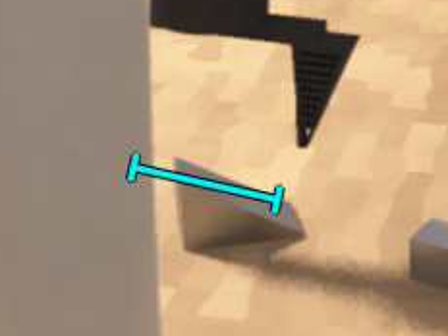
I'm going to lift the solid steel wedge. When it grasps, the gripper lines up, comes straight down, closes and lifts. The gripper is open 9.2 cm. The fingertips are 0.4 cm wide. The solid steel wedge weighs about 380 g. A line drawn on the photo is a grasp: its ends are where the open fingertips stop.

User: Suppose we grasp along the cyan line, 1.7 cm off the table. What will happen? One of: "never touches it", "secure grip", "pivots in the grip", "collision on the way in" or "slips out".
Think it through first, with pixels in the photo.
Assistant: Open fingertips: [133, 167] and [277, 199]
Way in: clear.
The fingers overlap it by 0.8 cm from their tips.
They meet a corner or a slope.
That's too steep for friction to hold.
Answer: slips out
